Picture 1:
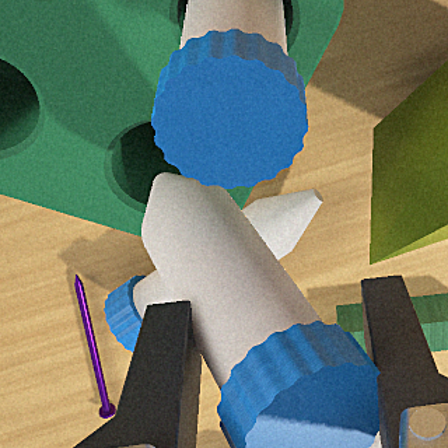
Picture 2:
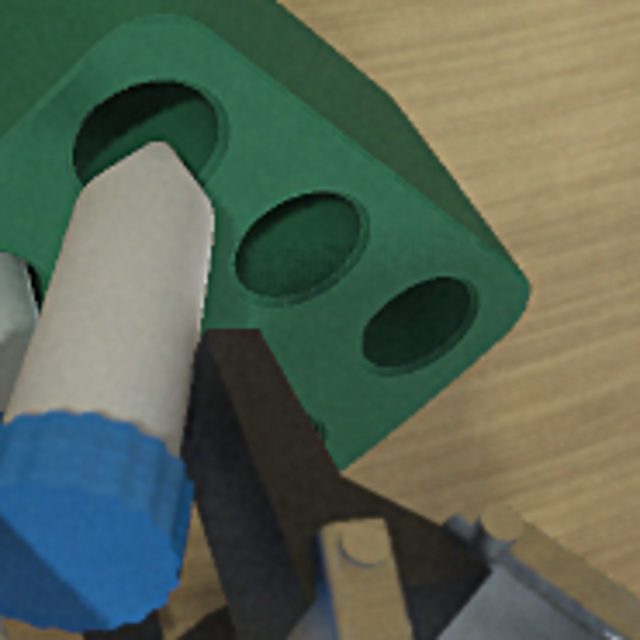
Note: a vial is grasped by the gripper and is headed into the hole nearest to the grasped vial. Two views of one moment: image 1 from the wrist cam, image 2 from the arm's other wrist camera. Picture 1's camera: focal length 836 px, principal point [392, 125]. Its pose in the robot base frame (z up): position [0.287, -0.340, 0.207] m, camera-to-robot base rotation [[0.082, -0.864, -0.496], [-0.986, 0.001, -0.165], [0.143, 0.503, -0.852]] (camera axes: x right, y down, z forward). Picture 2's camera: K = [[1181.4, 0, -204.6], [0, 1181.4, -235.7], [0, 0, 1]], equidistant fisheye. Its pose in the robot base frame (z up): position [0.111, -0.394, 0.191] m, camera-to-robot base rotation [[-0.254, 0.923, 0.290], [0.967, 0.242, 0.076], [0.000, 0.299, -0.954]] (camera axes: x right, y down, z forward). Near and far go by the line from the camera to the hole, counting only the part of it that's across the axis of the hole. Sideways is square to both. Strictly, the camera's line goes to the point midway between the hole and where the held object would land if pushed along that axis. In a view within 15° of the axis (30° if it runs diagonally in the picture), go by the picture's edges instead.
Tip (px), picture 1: [164, 182]
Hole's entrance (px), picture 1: [165, 169]
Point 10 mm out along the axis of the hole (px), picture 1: [160, 197]
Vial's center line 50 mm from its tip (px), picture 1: [259, 334]
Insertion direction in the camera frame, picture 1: [-0.14, -0.50, 0.85]
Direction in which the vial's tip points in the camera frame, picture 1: [-0.50, -0.42, 0.76]
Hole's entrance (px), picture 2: [148, 149]
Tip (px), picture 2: [157, 155]
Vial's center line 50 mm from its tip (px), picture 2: [98, 407]
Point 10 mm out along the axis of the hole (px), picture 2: [167, 193]
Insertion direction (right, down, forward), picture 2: [0.00, -0.30, 0.95]
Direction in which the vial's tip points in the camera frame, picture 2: [0.37, -0.24, 0.90]
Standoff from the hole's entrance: 3 mm
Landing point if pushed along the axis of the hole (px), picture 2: [152, 143]
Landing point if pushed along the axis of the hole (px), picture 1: [165, 174]

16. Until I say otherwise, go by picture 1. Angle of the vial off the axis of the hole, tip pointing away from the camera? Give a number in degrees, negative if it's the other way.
7

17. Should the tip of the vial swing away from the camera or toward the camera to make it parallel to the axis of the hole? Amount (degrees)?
Toward, 7°

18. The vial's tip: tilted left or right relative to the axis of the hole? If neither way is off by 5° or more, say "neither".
Left

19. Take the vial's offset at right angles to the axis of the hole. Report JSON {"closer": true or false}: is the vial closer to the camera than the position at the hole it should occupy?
{"closer": false}

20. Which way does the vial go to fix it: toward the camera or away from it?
Toward the camera, 1 mm.

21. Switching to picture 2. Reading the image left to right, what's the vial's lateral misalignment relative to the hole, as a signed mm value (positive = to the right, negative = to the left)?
+1 mm

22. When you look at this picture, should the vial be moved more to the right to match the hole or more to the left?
left
